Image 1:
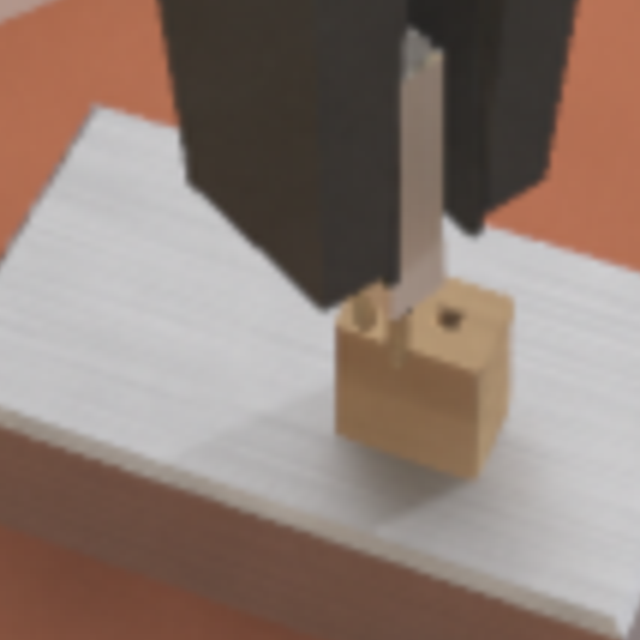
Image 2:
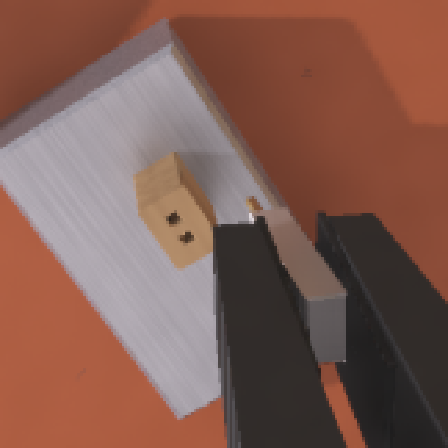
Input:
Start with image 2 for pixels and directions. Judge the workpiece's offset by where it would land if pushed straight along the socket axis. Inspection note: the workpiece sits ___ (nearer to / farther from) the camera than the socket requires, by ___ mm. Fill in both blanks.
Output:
Nearer to, 3.6 mm
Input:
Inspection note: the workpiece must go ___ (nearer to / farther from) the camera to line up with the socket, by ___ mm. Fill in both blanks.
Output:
Farther from, 3.6 mm
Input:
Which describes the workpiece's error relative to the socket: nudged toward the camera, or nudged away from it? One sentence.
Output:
It's nudged toward the camera.
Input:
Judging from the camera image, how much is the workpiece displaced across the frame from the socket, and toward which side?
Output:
9.5 mm toward the right
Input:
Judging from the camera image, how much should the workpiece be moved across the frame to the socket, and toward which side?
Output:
9.5 mm toward the left
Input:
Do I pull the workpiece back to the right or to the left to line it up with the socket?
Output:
left
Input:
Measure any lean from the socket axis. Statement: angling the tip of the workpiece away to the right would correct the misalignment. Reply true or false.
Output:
true
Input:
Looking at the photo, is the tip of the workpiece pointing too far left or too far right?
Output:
It's pointing too far left.
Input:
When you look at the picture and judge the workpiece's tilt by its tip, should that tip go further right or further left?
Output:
The tip should go further right.
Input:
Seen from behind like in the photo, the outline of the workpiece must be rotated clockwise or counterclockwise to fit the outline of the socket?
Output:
counterclockwise
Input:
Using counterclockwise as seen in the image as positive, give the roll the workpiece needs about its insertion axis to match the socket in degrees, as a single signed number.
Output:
29
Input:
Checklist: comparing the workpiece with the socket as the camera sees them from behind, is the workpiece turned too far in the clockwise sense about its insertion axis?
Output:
Yes
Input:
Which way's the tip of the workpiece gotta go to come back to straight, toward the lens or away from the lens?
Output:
Toward
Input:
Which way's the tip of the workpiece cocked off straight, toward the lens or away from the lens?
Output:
Away
